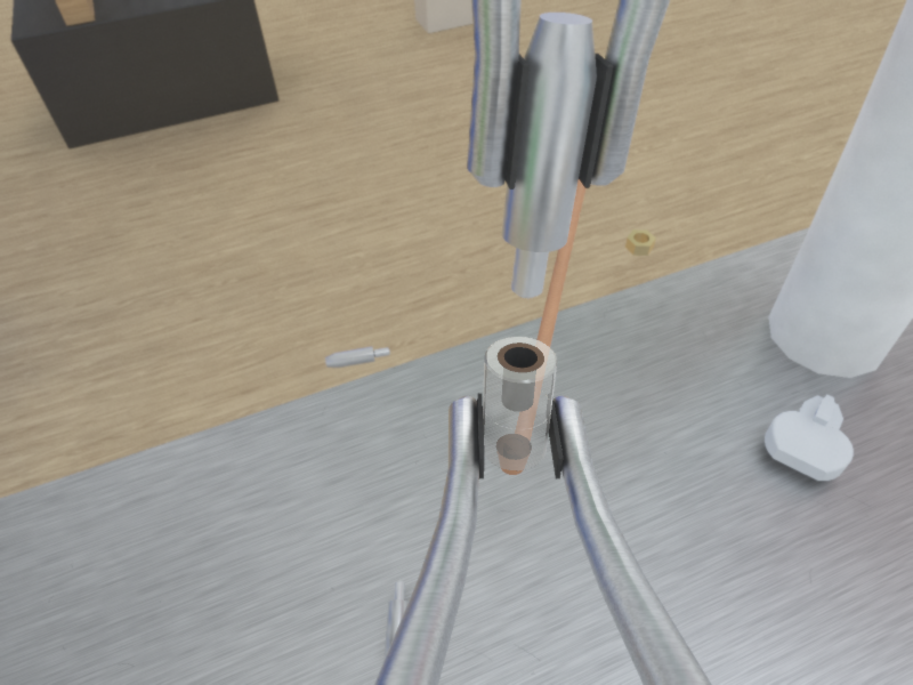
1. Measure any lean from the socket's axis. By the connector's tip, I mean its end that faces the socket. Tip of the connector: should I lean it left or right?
Right.
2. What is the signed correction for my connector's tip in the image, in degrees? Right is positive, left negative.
3°
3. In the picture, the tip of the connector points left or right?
left
